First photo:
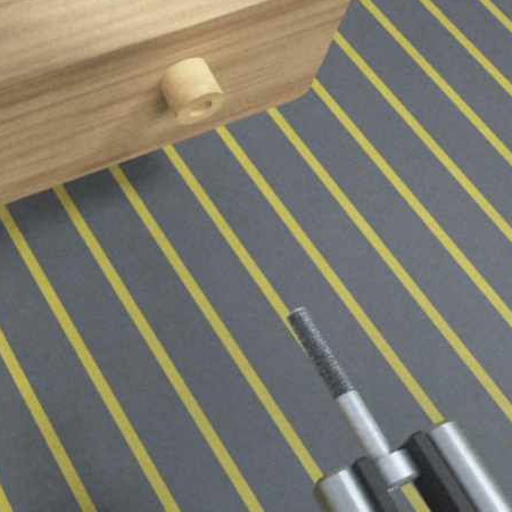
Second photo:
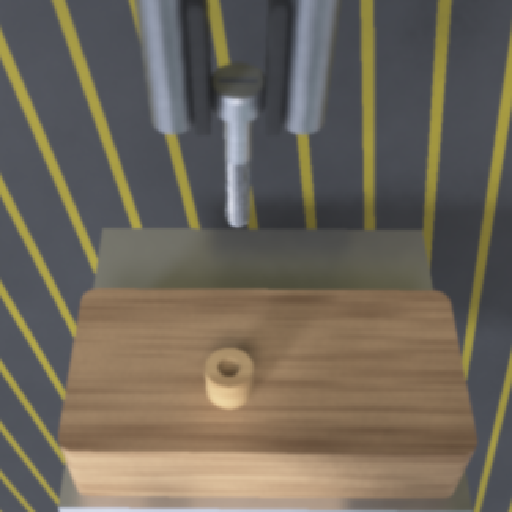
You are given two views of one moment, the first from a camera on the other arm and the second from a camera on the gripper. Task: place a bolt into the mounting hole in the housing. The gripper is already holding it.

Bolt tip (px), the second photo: x=238, y=217
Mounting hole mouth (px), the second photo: x=229, y=367
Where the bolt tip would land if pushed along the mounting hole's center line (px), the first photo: x=190, y=115
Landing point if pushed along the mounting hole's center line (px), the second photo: x=238, y=361
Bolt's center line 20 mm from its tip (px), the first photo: x=361, y=422
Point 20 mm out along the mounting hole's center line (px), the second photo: x=227, y=307
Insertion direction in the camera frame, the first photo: [-0.38, -0.83, 0.41]
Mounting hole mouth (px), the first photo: x=200, y=108
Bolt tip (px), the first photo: x=295, y=313
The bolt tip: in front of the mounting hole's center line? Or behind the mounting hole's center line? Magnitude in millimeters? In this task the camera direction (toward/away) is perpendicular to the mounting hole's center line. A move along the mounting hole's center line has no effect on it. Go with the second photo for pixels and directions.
1.3 mm behind
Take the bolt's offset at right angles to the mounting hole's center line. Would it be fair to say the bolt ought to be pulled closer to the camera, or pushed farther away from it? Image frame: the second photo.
pulled
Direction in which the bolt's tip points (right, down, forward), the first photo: [-0.37, -0.75, 0.55]
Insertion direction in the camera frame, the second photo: [0.00, 0.60, 0.80]
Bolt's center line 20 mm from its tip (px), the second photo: x=238, y=133
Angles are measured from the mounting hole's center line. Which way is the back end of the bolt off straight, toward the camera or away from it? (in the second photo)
Toward the camera, by 9°.
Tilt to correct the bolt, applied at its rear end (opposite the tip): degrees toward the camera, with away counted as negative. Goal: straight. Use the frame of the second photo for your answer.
-9°
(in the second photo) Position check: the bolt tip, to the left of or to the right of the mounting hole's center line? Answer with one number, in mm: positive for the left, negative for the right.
-2.1
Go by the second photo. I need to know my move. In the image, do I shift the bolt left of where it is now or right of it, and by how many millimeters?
Left of it, 2.1 mm
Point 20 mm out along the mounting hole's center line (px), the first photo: x=248, y=196
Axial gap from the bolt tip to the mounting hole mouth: 42.1 mm
